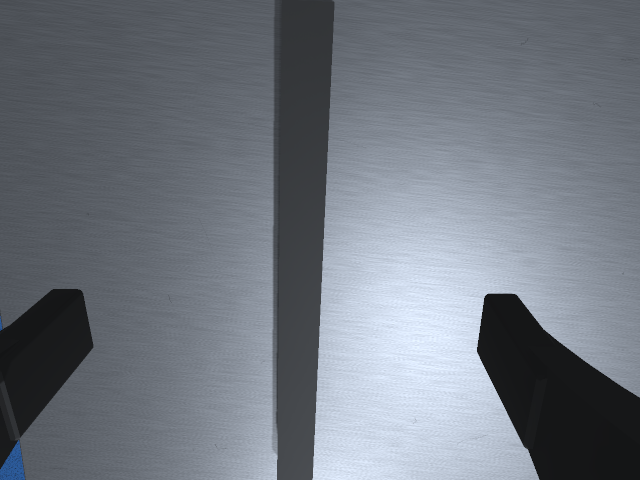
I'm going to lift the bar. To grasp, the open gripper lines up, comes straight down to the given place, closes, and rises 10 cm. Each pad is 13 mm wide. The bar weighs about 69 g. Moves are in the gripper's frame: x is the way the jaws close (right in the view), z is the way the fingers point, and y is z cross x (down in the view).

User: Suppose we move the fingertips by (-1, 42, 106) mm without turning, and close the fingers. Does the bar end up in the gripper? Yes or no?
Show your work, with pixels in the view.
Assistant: Open fingertips: (209, 280) and (398, 282)
Their height above the table: 21 mm
Way in: clear.
Between the pads: nothing. They close 6 mm short of it.
Answer: No
